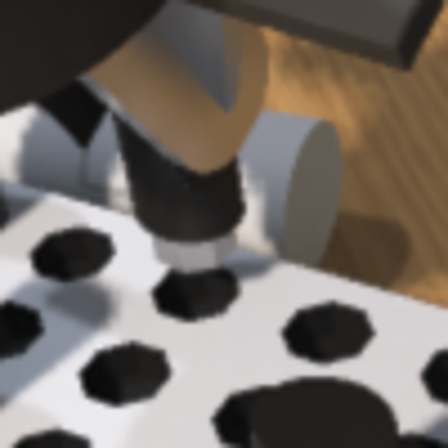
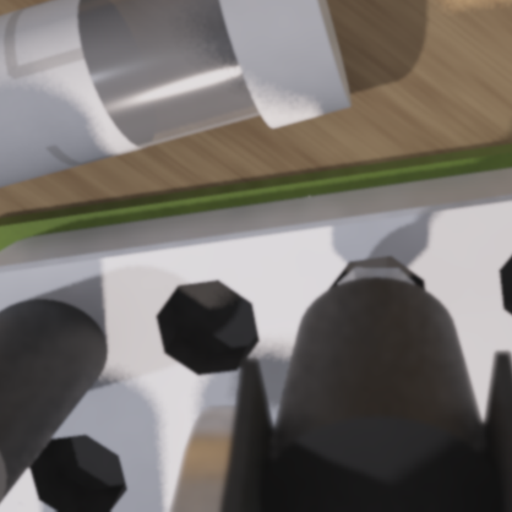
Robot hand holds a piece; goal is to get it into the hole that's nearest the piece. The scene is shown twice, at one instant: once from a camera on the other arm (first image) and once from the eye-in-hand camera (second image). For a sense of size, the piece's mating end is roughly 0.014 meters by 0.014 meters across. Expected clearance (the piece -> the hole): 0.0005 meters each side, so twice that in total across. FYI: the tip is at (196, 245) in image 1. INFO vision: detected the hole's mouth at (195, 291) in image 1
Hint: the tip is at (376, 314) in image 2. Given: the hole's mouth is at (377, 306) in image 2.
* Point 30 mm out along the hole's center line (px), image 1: (171, 145)
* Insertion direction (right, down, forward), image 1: [0.08, 0.65, 0.75]
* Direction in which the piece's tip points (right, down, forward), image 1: [0.10, 0.64, 0.76]
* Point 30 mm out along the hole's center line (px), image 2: (382, 415)
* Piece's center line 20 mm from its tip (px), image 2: (378, 391)
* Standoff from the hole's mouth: 0.8 cm
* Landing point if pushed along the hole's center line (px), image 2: (375, 292)
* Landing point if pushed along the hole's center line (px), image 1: (202, 284)

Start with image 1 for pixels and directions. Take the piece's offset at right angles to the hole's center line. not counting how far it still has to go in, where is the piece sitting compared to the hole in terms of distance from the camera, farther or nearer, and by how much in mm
farther, 2 mm

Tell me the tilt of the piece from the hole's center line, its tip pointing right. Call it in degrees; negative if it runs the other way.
1.2

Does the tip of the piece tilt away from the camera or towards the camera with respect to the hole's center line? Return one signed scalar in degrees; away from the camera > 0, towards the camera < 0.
0.4
